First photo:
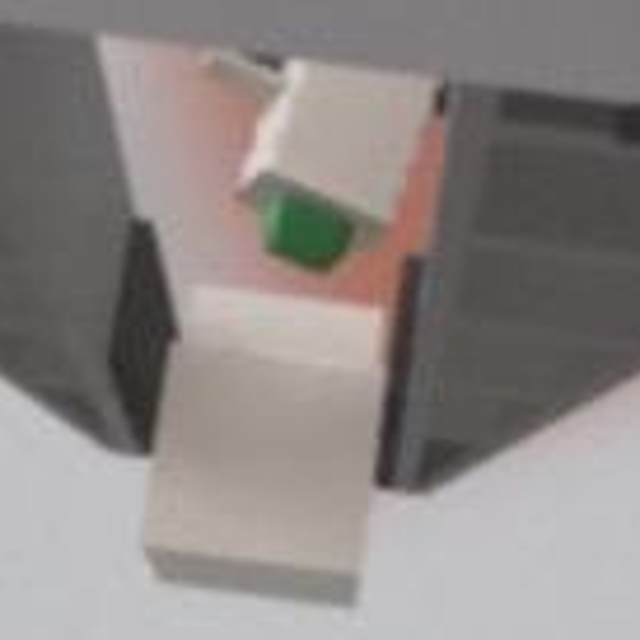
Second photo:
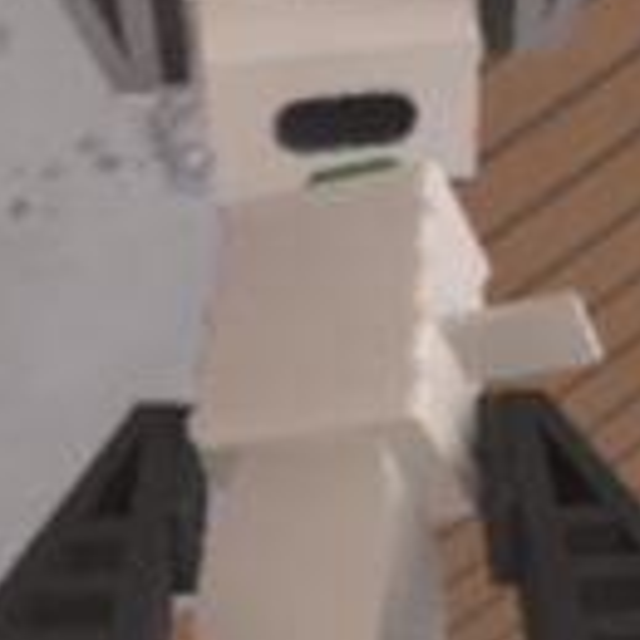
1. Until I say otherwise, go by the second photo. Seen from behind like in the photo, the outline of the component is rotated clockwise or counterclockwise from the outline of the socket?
counterclockwise
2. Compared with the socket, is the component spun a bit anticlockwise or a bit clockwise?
anticlockwise
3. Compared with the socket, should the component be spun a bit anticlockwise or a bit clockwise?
clockwise
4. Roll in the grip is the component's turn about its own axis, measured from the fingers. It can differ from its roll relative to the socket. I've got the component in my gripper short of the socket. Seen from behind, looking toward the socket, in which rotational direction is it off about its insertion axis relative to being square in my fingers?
Counter-clockwise
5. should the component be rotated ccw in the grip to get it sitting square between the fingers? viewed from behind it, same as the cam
no
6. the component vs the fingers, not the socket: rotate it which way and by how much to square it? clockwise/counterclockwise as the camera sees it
clockwise, 20°
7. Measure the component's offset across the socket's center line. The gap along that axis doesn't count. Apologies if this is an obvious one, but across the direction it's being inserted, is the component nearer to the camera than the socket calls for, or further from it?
nearer
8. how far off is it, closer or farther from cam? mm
closer, 1.1 mm
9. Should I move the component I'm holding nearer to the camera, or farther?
I should move it farther.
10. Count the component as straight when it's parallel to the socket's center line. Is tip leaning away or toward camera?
away
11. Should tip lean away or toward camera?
toward
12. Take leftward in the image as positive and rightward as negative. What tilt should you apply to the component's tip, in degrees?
10°
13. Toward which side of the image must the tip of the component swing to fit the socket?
Left
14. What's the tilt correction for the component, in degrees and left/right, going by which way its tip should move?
10° left
